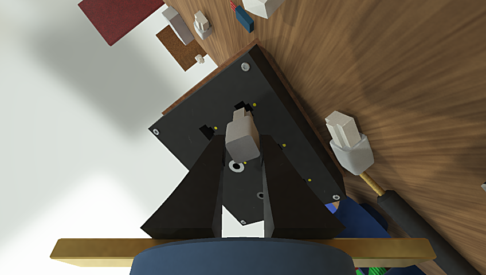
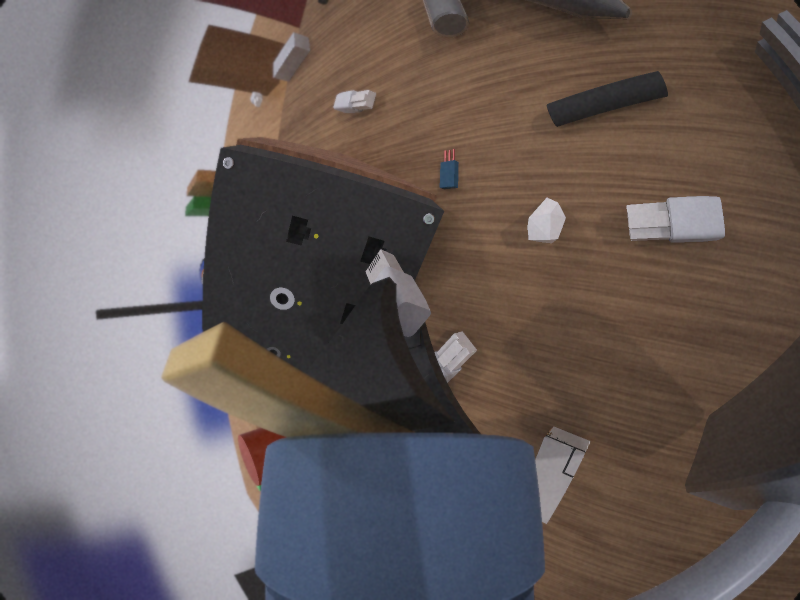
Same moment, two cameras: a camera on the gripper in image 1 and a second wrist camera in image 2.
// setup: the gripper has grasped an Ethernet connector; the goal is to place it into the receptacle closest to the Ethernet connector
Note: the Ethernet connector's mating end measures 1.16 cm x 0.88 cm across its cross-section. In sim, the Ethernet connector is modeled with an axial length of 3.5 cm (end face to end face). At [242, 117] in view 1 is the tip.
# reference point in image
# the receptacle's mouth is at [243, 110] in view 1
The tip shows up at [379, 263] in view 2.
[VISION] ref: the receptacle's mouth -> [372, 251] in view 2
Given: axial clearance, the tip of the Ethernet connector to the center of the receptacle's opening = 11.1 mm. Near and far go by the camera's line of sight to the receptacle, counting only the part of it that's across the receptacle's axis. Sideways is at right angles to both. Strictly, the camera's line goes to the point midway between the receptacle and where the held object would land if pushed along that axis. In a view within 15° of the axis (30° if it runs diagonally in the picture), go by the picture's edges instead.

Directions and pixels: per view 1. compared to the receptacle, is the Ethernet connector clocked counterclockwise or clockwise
clockwise
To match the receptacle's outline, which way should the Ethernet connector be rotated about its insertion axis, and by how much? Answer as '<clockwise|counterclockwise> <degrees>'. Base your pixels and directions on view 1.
counterclockwise 13.2
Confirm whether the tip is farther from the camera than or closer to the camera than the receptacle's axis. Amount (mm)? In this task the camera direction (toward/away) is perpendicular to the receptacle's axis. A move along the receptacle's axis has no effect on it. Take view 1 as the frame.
2.1 mm closer
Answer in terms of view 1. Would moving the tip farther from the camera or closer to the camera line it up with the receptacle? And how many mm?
2.1 mm farther
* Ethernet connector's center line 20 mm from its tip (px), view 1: [242, 134]
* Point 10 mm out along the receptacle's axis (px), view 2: [373, 260]
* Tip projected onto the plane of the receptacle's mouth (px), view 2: [377, 253]
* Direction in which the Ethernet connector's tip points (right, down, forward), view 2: [-0.31, -0.62, 0.72]
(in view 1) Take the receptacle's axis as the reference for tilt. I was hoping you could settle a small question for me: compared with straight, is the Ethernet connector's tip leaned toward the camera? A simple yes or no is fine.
No
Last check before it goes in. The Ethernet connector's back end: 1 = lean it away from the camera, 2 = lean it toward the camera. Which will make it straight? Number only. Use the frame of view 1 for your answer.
1
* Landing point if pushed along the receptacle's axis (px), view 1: [247, 109]
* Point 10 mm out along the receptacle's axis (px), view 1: [240, 118]
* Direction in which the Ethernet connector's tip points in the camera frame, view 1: [0.00, -0.51, 0.86]
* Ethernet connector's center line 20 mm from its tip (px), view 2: [393, 292]
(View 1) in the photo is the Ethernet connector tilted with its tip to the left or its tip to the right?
left
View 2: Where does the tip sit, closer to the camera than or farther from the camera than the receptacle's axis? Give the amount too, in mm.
1.3 mm farther
